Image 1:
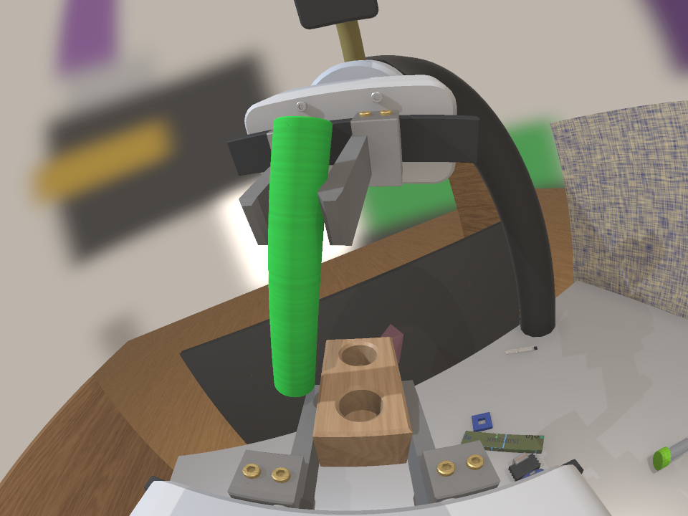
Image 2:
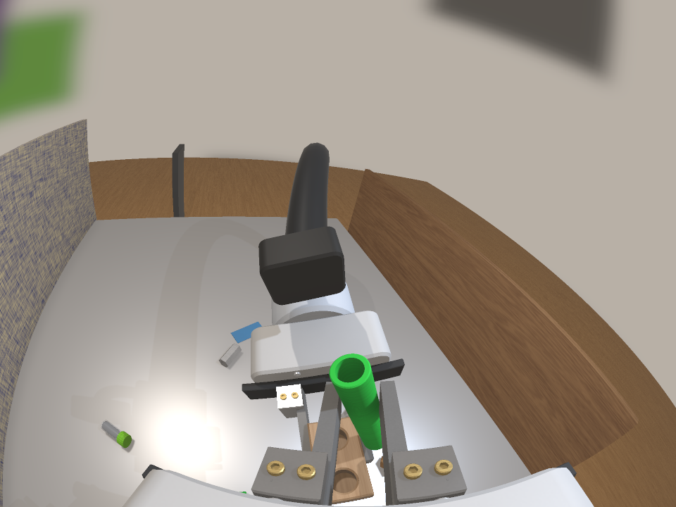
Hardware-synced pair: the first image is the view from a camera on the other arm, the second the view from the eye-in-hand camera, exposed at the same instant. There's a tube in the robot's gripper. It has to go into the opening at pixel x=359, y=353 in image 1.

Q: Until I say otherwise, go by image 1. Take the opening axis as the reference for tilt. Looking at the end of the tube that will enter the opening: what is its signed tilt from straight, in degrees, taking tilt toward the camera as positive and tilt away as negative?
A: -3°
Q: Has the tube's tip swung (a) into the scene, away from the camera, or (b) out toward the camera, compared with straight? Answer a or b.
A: a
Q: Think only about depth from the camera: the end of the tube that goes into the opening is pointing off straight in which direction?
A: Away from the camera
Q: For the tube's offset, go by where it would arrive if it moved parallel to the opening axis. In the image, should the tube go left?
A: No
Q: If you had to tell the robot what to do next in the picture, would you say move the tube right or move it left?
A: I'd say move it right.
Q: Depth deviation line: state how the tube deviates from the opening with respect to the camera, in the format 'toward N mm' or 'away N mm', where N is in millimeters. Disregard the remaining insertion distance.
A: toward 18.5 mm
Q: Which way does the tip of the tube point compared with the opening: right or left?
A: Left
